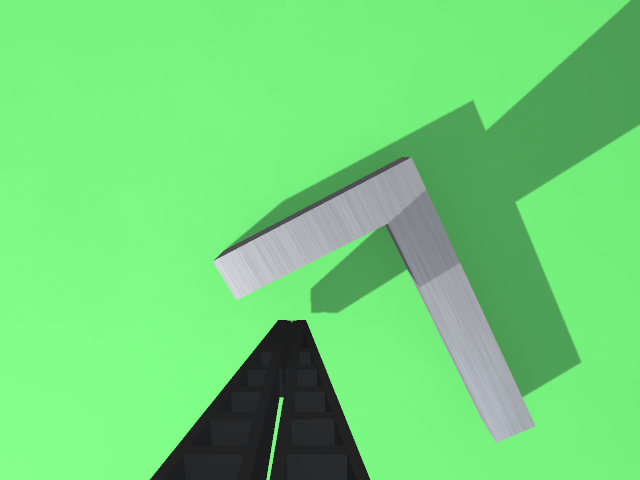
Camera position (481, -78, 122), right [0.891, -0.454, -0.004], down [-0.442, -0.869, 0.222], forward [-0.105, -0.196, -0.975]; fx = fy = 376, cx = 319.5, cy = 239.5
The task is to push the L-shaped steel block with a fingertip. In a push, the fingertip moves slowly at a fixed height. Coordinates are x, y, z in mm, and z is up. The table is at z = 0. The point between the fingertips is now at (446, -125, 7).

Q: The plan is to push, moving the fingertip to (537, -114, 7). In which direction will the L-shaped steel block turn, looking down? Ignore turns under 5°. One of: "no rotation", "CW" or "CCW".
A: CW
